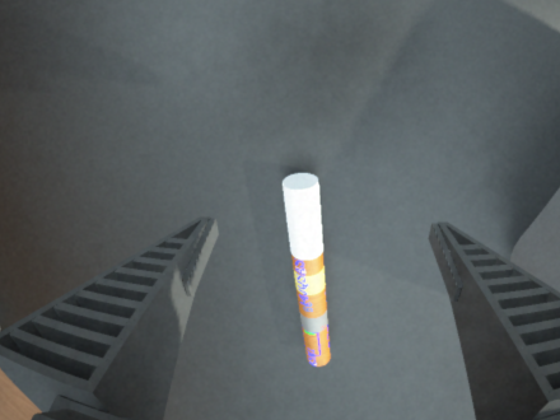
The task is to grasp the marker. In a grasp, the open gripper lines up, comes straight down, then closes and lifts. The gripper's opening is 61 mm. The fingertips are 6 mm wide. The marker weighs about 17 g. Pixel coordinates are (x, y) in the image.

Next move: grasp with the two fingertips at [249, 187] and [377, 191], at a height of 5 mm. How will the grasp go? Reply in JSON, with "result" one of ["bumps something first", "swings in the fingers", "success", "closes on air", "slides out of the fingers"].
{"result": "success"}
